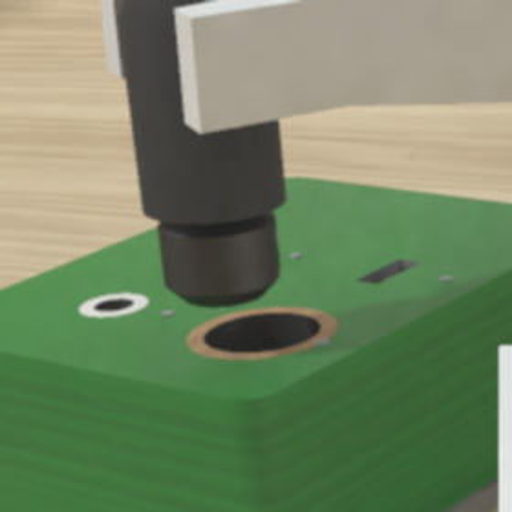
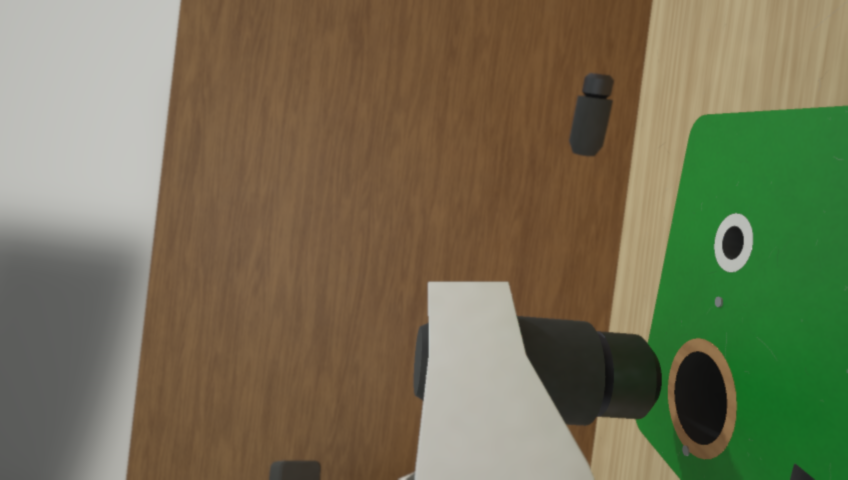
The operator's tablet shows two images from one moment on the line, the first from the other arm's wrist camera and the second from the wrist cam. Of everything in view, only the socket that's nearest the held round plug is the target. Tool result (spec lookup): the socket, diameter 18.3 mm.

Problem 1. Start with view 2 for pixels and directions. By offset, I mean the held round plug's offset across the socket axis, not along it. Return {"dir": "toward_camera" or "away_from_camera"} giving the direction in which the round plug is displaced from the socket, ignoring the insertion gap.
{"dir": "away_from_camera"}

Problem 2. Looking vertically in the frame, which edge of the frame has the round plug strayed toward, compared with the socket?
The top edge

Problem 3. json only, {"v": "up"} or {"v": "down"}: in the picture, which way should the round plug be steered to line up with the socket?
{"v": "down"}
